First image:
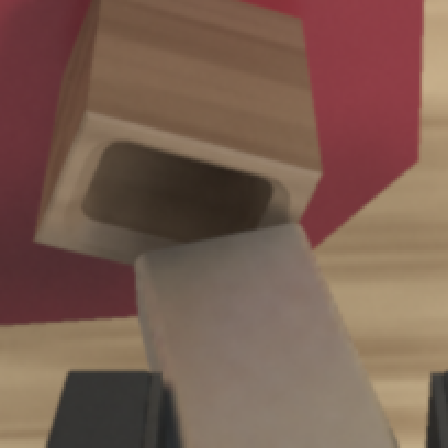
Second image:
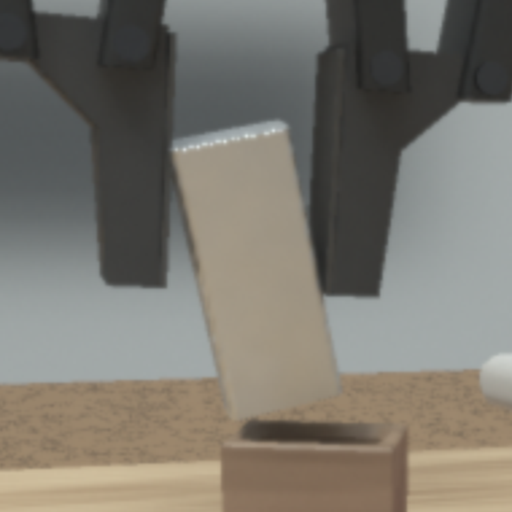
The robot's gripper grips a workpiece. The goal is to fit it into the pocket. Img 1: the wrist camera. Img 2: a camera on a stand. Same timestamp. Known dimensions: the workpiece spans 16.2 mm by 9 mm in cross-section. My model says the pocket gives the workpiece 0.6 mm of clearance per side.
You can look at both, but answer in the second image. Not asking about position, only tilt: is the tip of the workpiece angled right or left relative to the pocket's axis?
Right
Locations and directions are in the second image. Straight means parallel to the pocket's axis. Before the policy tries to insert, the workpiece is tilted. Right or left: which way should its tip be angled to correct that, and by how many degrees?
Left, 11 degrees
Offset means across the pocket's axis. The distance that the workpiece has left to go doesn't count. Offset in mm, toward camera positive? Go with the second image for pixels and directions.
-3.5 mm
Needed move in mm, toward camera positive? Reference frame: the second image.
3.5 mm
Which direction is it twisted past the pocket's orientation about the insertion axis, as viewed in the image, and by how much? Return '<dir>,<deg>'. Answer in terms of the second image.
counterclockwise,21
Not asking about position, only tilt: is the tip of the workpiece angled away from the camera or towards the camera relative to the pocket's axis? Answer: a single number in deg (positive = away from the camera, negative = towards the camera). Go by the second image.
+7
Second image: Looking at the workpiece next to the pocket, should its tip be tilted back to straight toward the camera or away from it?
Its tip should be tilted back toward the camera.
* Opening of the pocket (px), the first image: [177, 210]
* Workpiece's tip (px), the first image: [221, 276]
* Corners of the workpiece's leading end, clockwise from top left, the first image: [134, 253], [303, 220], [304, 297], [139, 333]
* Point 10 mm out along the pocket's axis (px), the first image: [175, 292]
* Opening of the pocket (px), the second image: [317, 433]
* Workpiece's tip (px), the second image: [283, 399]
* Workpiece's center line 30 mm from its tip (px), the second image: [239, 196]
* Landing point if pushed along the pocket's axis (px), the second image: [283, 428]
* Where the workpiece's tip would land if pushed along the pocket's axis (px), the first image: [221, 242]
